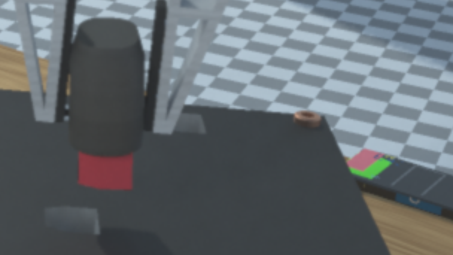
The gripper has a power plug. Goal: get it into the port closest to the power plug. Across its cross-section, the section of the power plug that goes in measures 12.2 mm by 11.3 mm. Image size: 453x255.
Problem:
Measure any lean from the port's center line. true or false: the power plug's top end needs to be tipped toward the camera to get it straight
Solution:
false

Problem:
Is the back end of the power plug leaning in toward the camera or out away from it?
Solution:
toward

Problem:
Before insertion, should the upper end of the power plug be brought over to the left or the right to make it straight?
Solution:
right

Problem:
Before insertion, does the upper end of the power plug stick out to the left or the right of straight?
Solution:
left

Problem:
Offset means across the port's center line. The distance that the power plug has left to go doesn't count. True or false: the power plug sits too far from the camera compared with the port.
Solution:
True

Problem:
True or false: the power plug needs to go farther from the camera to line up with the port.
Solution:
False

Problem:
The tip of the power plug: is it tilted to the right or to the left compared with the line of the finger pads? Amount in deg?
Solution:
Right, 5°
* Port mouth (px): [71, 219]
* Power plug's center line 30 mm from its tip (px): [107, 51]
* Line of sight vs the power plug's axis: 58°
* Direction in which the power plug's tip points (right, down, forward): [0.02, 0.93, 0.38]
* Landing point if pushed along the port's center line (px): [100, 213]
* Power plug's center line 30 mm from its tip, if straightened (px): [118, 43]
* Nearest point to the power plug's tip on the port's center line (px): [75, 180]
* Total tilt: 10°
